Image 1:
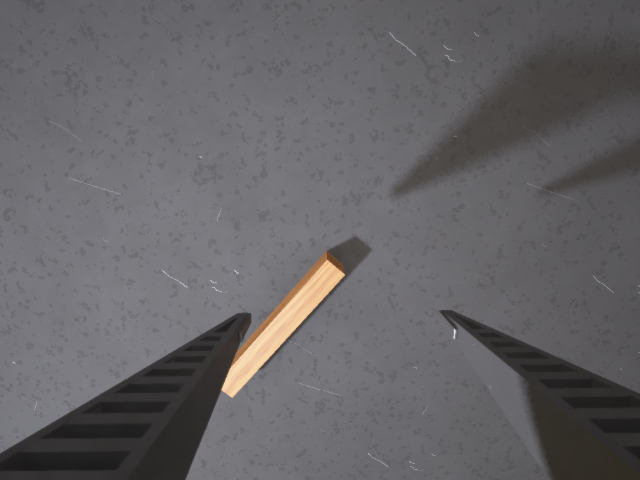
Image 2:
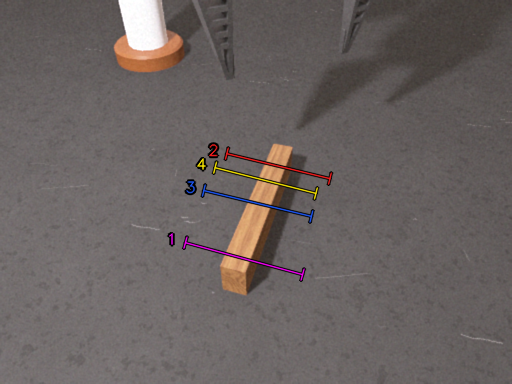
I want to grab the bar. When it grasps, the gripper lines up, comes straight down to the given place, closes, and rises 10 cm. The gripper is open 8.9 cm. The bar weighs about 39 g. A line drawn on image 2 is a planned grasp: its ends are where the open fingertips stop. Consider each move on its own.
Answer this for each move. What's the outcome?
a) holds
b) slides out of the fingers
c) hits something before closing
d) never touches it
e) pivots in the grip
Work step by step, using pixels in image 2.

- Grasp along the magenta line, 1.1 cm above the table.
Open fingertips: (185, 242) and (302, 274)
Way in: clear.
The fingers overlap it by 1.7 cm from their tips.
Width at the pads: 1.7 cm
Once gripped, the pads press on it head-on.
Weight: about 39 g
Center of mass: (261, 210), 4.6 cm horizontally from the middle of where it's gripped
The pads can hold that.
Answer: a

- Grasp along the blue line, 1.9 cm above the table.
Open fingertips: (203, 190) and (311, 216)
Way in: clear.
The fingers overlap it by 0.9 cm from their tips.
Width at the pads: 1.7 cm
Once gripped, the pads press on it head-on.
Weight: about 39 g
Center of mass: (261, 210), 0.1 cm horizontally from the middle of where it's gripped
The pads can hold that.
Answer: a
